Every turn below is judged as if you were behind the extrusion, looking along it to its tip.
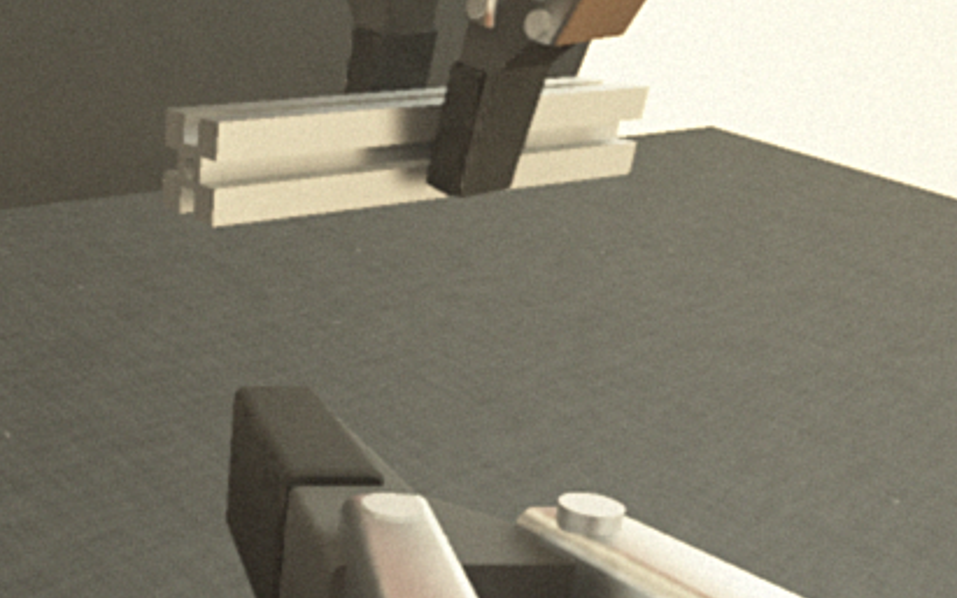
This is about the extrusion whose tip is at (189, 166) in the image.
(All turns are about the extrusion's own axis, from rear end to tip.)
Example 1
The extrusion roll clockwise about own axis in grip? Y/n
yes

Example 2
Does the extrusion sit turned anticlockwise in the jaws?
no
